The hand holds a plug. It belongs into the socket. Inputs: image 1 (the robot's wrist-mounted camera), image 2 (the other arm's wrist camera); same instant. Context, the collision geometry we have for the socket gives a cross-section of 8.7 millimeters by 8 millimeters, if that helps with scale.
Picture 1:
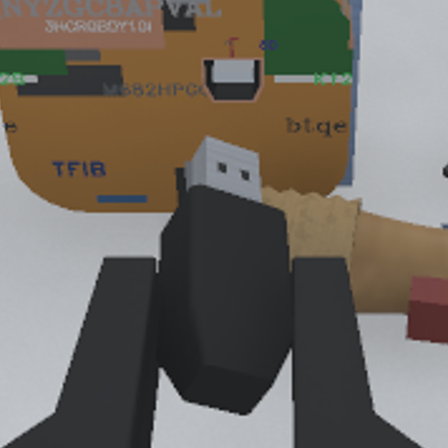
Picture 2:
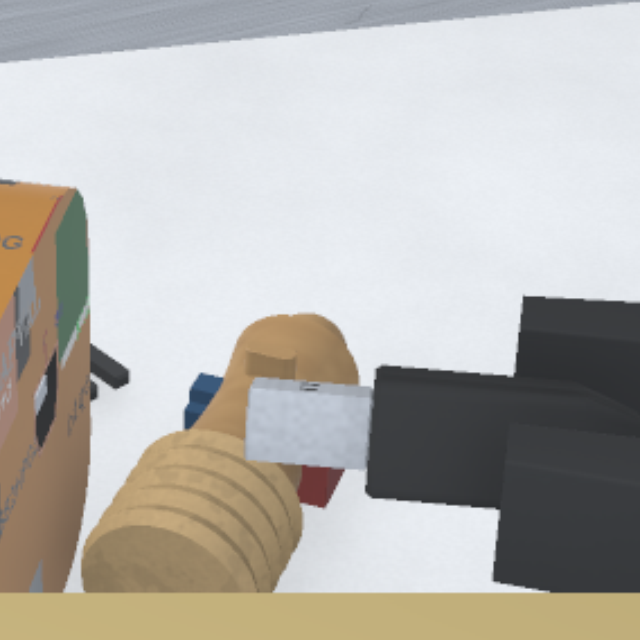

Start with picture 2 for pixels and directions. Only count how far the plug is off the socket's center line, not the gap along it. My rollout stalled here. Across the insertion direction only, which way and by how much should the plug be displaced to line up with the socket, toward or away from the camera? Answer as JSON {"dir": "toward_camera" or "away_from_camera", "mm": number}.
{"dir": "away_from_camera", "mm": 2}
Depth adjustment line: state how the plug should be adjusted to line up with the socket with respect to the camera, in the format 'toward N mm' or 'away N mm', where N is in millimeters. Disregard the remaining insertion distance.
away 2 mm
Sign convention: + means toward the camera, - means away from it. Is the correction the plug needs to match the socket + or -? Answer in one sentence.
The correction is -.
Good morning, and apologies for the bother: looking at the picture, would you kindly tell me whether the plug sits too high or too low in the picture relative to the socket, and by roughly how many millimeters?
Too high, by 1 mm
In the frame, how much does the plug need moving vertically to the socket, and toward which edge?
1 mm, toward the bottom edge
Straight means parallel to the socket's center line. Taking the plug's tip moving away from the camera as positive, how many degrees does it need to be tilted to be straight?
3°
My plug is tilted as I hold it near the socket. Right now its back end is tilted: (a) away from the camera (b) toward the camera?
a
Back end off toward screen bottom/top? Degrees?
Toward screen top, 2°
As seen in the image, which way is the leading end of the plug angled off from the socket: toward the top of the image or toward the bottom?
bottom
